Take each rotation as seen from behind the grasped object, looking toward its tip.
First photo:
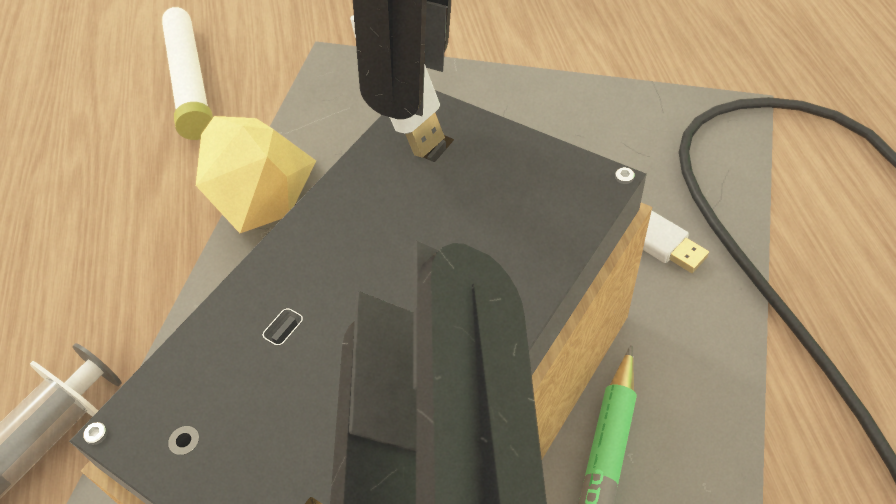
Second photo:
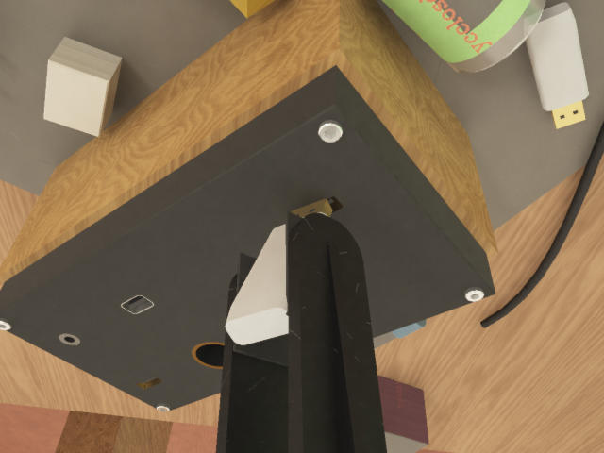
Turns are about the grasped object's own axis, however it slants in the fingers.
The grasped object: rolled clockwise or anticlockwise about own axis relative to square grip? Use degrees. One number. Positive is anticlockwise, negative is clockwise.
-20.8
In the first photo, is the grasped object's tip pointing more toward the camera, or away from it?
away
